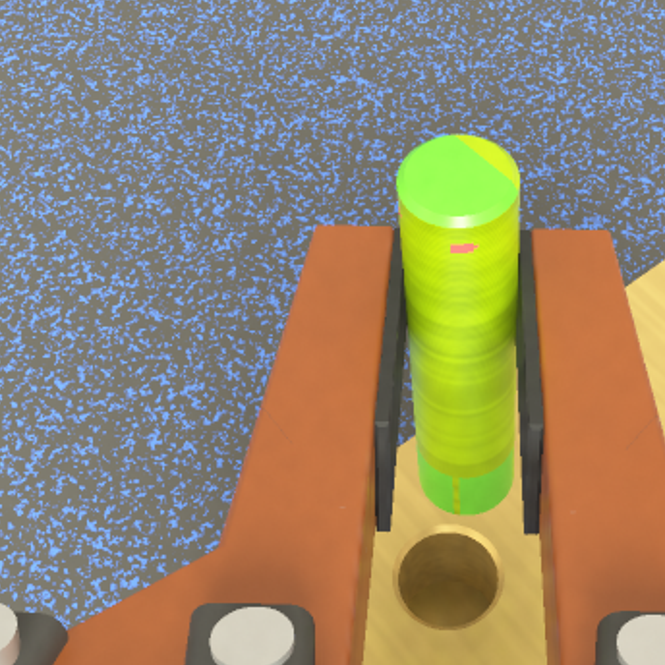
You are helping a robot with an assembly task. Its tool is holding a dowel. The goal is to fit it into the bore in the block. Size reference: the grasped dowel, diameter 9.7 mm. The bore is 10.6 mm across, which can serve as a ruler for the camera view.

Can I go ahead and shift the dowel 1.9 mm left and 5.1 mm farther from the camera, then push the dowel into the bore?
Not yet. That move goes the wrong way. Move the dowel 1.9 mm left and 5.1 mm closer to the camera. Then guide it straight in.
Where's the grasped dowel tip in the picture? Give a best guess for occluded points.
(466, 475)
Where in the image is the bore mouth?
(448, 576)
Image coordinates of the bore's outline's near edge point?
(448, 624)
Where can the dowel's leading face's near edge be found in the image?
(466, 512)
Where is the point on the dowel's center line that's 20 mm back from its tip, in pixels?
(463, 365)
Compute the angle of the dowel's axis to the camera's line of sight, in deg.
29
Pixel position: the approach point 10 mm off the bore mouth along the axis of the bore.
(447, 531)
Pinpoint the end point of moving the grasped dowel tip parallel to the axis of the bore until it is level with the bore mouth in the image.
(466, 531)
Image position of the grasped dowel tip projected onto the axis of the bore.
(447, 521)
